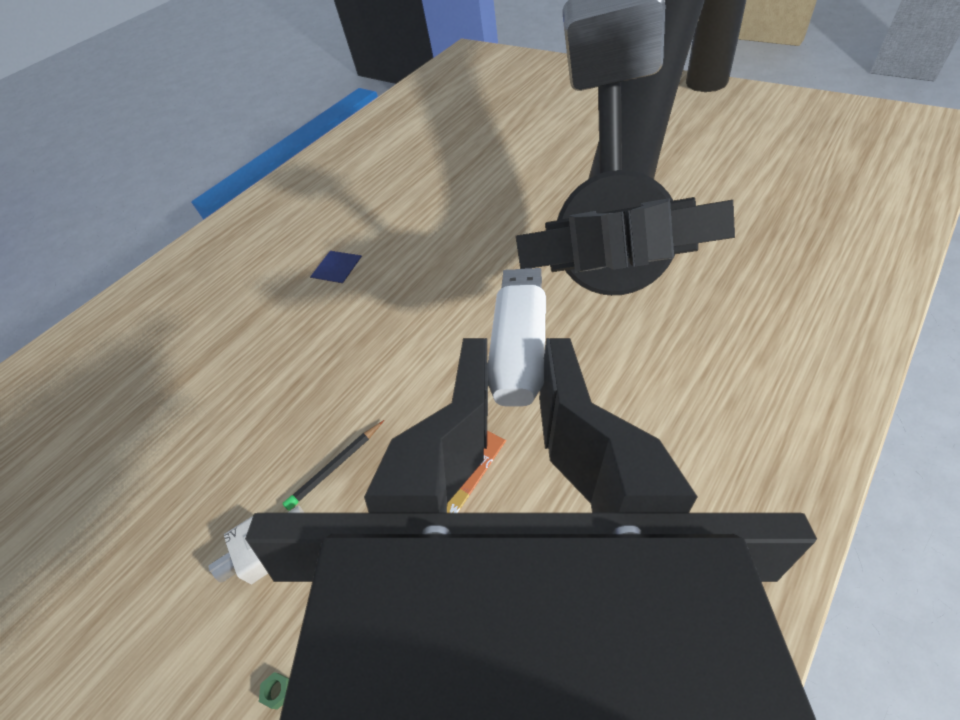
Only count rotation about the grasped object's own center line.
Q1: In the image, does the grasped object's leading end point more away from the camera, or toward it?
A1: away

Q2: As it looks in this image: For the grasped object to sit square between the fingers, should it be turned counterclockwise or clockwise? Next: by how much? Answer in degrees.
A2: clockwise, 8°

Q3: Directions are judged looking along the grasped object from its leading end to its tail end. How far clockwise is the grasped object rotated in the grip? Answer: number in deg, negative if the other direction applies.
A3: 8

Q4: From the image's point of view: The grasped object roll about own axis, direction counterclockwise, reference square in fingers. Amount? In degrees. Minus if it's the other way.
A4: 8
